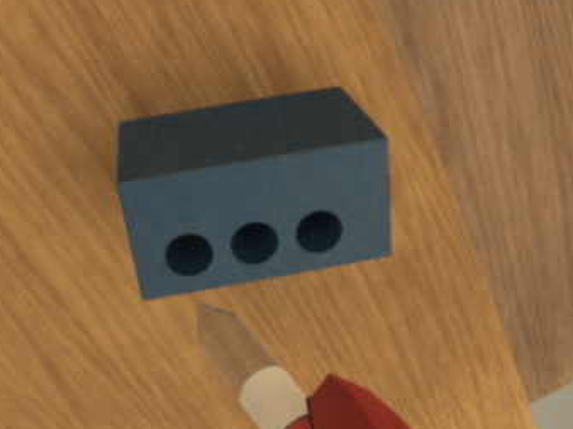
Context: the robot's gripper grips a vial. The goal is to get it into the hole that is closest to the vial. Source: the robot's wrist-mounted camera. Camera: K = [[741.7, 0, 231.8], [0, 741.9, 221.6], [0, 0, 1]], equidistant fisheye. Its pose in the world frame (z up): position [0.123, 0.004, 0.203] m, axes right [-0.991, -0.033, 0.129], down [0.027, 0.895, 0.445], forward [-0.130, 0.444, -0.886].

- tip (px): (202, 308)
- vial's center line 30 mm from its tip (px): (274, 400)
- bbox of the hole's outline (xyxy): [164, 233, 213, 276]
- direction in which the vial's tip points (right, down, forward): [-0.46, -0.47, 0.75]
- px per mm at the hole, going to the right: 4.1
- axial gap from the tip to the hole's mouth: 29.4 mm
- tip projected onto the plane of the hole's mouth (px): (190, 242)
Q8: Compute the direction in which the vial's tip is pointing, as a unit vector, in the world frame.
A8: [0.34, -0.07, -0.94]
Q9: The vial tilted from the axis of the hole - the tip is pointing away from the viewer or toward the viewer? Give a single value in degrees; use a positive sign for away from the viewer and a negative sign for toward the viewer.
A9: -8
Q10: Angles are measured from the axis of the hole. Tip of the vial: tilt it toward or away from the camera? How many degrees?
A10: Away, 8°
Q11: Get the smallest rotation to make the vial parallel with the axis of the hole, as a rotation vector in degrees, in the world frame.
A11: [4, 20, 0]
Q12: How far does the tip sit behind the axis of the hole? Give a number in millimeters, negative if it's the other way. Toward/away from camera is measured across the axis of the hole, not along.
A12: -3.5
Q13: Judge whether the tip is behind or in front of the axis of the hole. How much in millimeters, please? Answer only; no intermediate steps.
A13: in front, 3.5 mm
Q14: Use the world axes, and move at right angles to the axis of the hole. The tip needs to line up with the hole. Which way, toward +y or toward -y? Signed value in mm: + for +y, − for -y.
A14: 3.6
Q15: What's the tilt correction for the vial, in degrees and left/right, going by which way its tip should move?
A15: 19° right
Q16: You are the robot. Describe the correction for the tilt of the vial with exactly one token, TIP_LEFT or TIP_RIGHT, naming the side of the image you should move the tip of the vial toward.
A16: TIP_RIGHT
